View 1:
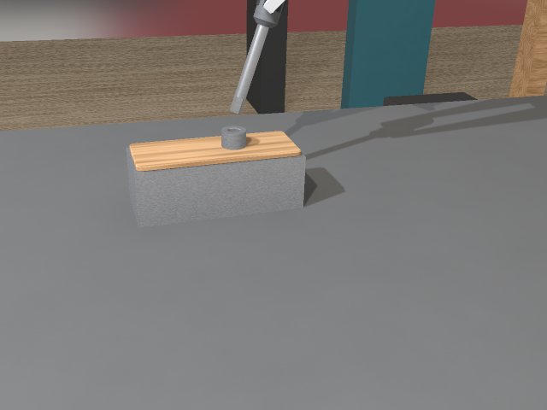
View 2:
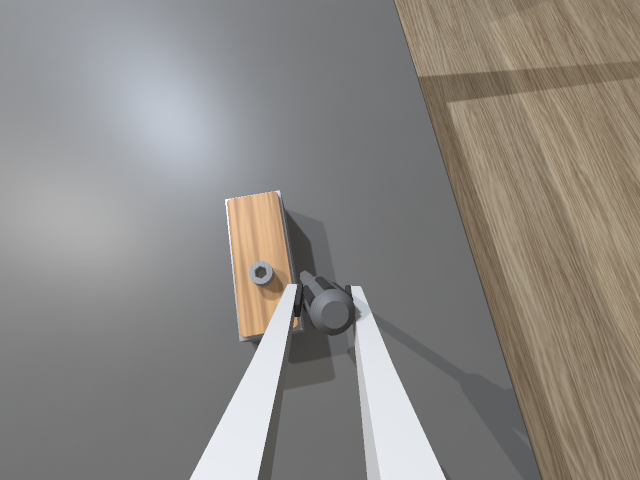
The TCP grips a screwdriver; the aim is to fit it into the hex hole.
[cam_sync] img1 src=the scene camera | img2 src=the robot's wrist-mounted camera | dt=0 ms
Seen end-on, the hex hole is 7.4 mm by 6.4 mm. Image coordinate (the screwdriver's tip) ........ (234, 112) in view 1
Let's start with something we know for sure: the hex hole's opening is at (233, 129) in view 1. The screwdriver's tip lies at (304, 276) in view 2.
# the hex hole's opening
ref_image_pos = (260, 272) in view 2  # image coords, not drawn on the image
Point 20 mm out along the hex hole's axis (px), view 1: (233, 96)
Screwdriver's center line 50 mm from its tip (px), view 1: (260, 33)
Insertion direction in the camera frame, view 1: [-0.03, 0.89, 0.45]
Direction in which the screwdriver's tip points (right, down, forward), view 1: [-0.33, 0.91, 0.24]
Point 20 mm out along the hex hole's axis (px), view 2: (254, 264)
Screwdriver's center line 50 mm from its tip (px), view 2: (315, 290)
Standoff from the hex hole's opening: 1.1 mm
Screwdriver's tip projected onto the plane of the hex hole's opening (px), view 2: (304, 276)
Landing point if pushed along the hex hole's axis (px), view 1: (234, 114)
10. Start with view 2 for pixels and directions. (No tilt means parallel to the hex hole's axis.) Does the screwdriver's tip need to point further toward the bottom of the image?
Yes
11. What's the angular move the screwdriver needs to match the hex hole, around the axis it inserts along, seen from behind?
12 degrees counterclockwise
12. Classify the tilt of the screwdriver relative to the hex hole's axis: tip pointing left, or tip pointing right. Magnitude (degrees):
Left, 9°
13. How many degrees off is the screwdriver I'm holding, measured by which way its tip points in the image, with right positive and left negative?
-9°
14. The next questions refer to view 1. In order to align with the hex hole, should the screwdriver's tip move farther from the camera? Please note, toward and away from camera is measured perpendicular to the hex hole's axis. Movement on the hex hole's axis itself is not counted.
No
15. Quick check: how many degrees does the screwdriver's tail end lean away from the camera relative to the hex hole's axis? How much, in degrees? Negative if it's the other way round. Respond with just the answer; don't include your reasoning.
11
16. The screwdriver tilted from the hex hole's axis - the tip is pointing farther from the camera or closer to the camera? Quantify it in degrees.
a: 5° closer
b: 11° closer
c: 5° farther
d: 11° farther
b
